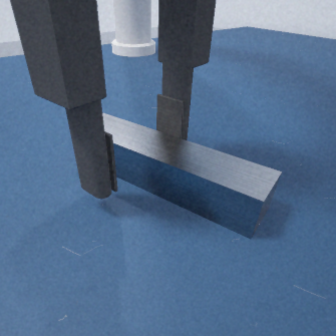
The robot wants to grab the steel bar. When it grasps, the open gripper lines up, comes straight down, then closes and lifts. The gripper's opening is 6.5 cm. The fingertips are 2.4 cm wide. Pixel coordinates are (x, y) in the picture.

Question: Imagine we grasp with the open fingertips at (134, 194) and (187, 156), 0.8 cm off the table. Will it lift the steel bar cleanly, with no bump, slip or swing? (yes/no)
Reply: yes
